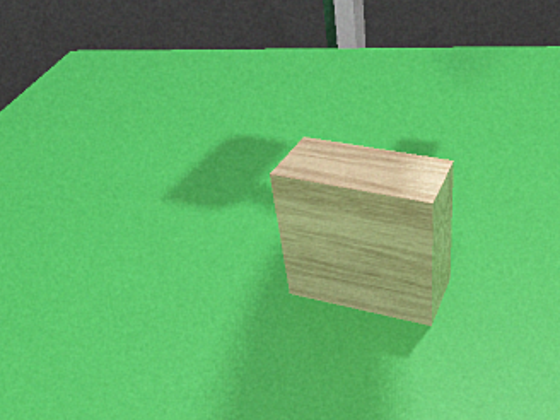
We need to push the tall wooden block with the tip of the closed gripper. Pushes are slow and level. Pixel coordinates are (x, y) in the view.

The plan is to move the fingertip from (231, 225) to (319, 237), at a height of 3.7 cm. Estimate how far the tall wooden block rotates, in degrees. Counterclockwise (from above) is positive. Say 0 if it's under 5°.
8
